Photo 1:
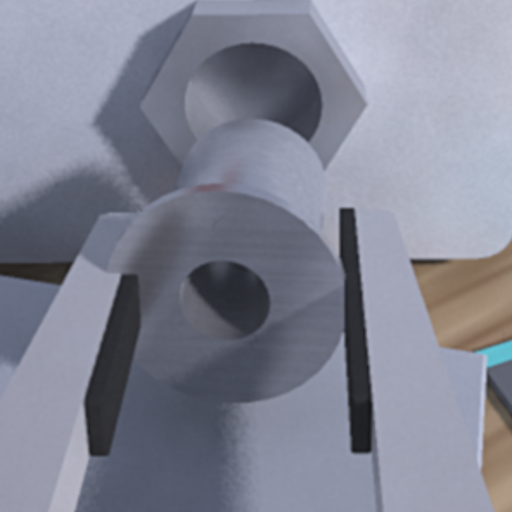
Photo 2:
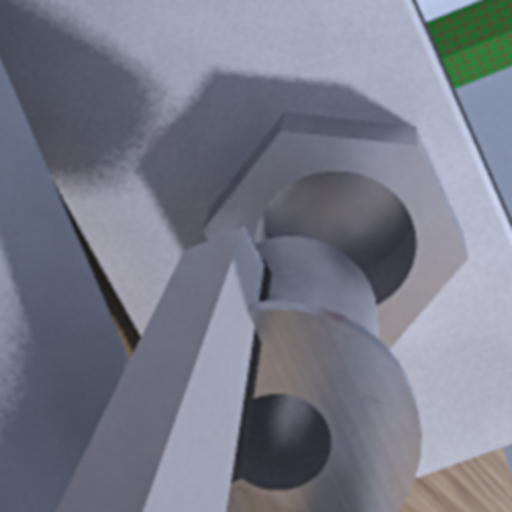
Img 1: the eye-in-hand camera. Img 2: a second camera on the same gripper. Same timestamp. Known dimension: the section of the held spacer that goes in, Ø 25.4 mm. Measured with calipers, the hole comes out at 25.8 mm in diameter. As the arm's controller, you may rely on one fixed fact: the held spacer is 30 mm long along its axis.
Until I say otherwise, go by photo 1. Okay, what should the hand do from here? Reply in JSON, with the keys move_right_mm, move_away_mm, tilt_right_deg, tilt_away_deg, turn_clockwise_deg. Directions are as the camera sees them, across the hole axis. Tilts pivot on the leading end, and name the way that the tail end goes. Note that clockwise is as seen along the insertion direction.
{"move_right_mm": -1.5, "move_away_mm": -7.1, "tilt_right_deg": 5, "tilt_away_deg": 2, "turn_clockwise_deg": 0}
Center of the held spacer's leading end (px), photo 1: [253, 185]
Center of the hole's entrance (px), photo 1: [253, 105]
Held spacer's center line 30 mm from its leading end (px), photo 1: [225, 299]
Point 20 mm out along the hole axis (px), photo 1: [247, 164]
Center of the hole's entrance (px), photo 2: [336, 244]
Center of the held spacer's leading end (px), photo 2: [291, 317]
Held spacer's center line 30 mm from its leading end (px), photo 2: [277, 441]
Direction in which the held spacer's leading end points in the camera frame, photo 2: [-0.01, -0.19, 0.98]
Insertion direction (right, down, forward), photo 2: [0.00, -0.28, 0.96]
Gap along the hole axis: 15 mm
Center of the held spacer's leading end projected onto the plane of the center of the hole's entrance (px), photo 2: [296, 263]
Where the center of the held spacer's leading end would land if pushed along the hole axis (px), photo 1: [258, 140]
